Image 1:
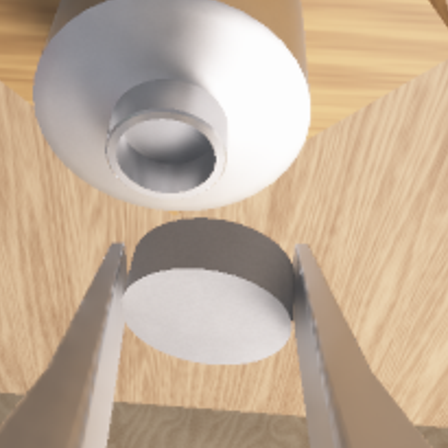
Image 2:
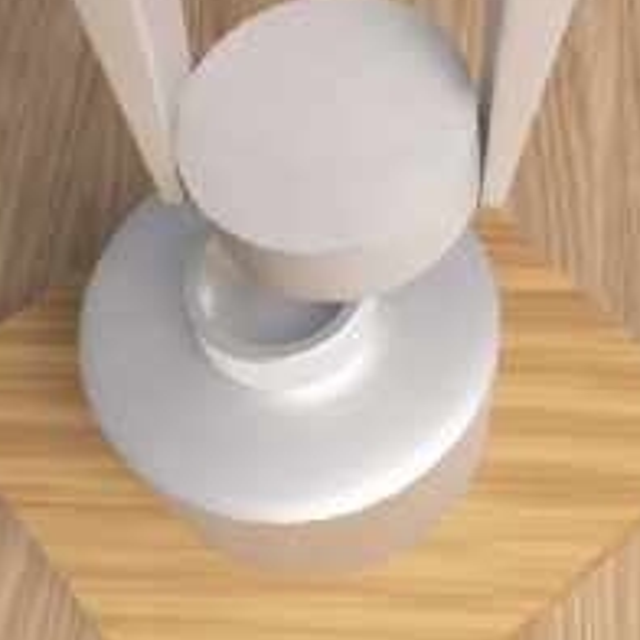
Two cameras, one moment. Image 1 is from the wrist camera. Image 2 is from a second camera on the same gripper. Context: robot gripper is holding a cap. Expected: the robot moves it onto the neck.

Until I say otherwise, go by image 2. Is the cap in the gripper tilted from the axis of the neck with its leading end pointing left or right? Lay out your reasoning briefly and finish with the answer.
Leading end at [341, 176]
10 mm back along its center line: [327, 130]
If it were straight, that would be at [334, 128]
The difference has a component of 7.8 px left
At about 8.5 px/mm, that's 7.8 / 8.5 = 0.9 mm
Its tail end leans asin(0.9 / 10) = 5° that way, so its leading end points right
=> right
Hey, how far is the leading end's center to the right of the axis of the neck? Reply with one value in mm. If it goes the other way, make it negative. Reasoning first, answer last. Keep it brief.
Leading end at [341, 176], neck at [275, 274]
Gap along the axis ≈ 31.8 mm
Pushed straight on, it lands at [357, 290]
Its miss has a component of 77.3 px right
Scale that way ≈ 6.42 px/mm
Offset = 77.3 / 6.42 = 12.0 mm
=> 12.0
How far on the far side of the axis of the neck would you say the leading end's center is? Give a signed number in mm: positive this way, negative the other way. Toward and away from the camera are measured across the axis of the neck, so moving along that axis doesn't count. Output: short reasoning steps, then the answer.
Image 2: leading end at [341, 176], neck at [275, 274]
Image 1: leading end at [213, 270], neck at [165, 158]
Let g be the gap along the axis, d the offset away from image 2's camera, and s the offset to the right in image 2
s ≈ 12.0 mm
In image 2 it looks 9.7 mm out along the axis: 0.49 g + 0.87 d - 0.07 s = 9.7
In image 1 it looks 22.7 mm out along the axis: 0.69 g - 0.68 d - 0.26 s = 22.7
Solving: g = 31.7 mm, d = -5.8 mm
=> -5.8
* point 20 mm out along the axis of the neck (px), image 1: [158, 218]
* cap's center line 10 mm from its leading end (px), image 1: [207, 309]
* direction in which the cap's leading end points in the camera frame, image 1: [0.14, -0.74, 0.65]
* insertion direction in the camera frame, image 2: [0.06, 0.38, 0.92]
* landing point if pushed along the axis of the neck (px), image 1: [218, 168]
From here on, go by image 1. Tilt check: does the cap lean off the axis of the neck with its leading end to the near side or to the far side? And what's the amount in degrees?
2 degrees to the near side
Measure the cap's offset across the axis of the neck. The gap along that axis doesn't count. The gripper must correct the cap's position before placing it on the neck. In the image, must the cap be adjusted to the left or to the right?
To the left
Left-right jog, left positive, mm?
13.2 mm
